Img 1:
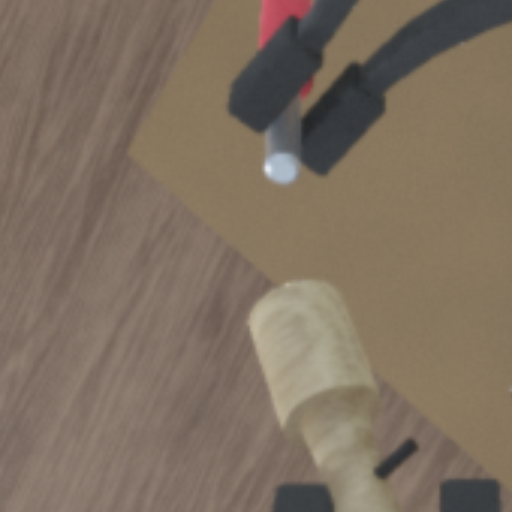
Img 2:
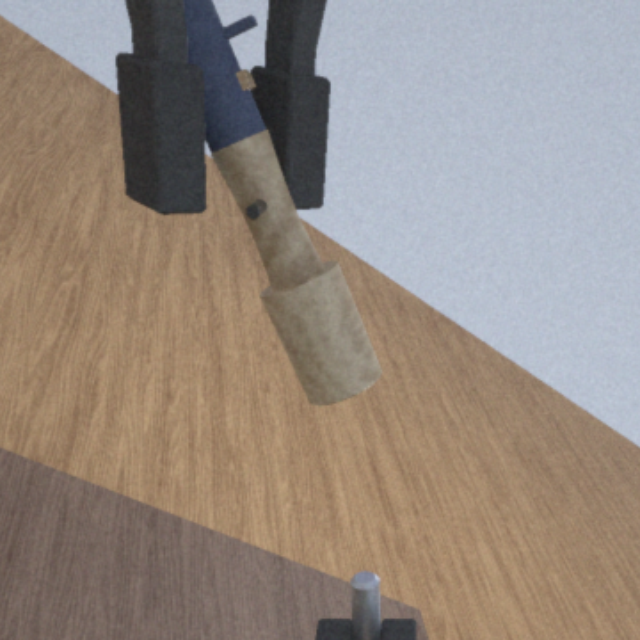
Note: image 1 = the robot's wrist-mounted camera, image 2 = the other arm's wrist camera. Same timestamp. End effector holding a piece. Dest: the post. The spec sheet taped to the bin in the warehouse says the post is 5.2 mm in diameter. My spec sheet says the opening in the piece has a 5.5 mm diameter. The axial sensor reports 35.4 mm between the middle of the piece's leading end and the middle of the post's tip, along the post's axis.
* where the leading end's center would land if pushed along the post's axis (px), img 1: [296, 171]
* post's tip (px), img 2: [364, 577]
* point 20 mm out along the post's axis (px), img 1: [281, 245]
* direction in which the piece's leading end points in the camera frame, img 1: [-0.35, -0.73, 0.58]
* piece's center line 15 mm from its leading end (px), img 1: [330, 408]
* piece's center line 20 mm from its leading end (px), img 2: [287, 253]
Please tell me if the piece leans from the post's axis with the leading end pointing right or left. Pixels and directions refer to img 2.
right
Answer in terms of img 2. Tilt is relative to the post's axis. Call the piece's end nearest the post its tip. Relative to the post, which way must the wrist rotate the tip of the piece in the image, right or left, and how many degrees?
Left, 20 degrees
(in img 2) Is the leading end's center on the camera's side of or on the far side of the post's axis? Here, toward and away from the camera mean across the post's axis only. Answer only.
camera's side
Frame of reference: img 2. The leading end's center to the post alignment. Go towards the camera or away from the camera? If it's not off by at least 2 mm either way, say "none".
none
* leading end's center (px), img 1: [296, 312]
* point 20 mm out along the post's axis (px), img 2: [360, 476]
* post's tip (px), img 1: [283, 171]
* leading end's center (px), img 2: [345, 387]
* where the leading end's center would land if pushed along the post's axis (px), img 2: [355, 580]
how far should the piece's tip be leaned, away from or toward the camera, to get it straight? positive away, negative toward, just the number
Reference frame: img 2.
+4°
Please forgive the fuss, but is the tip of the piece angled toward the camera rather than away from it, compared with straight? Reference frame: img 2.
Yes
